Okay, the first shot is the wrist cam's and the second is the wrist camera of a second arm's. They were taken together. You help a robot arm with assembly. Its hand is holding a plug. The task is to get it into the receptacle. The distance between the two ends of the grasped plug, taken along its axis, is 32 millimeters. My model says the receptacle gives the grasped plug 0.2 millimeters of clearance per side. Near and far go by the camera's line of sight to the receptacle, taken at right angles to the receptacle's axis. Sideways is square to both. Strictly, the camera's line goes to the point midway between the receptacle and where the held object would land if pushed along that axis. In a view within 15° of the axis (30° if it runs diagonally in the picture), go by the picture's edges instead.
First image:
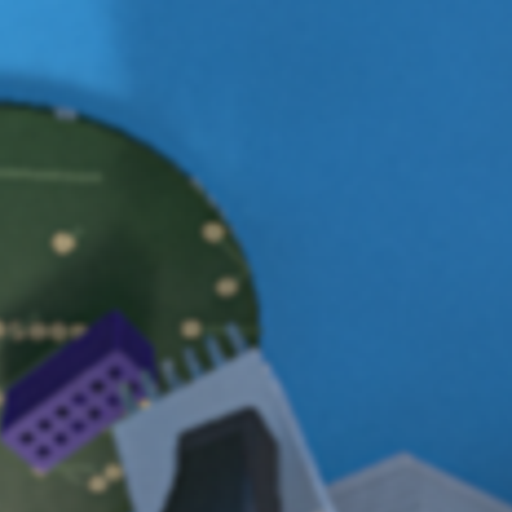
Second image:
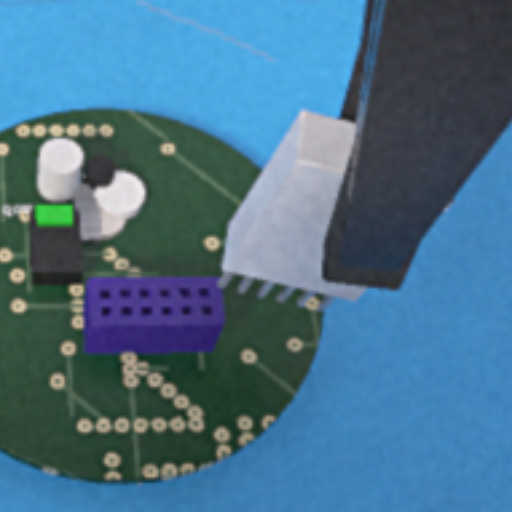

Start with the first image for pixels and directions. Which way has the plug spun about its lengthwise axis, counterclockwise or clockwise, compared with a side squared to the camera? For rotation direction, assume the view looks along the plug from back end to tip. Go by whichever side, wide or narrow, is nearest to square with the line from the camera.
counterclockwise
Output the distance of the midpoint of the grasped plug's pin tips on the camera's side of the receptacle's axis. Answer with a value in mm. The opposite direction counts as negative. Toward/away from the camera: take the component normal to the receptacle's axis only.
8.0
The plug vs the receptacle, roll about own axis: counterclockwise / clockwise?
clockwise
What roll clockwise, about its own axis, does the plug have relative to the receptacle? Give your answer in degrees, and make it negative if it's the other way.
13
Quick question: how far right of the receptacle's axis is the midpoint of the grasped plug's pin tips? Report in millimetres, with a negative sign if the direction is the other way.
11.3
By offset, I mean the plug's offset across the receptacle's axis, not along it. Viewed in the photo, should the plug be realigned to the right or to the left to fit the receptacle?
Left
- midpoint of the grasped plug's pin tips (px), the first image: (183, 365)
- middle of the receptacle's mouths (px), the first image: (78, 413)
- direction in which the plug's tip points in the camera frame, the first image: [-0.24, -0.60, 0.76]
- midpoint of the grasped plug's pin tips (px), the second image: (271, 287)
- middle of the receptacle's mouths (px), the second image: (156, 301)
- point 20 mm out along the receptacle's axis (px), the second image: (181, 214)
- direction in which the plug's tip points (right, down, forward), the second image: [-0.14, 0.32, 0.94]
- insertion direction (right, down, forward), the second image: [-0.05, 0.40, 0.91]
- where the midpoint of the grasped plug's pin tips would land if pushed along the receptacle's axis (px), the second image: (264, 303)
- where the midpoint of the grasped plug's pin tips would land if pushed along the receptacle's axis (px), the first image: (180, 343)
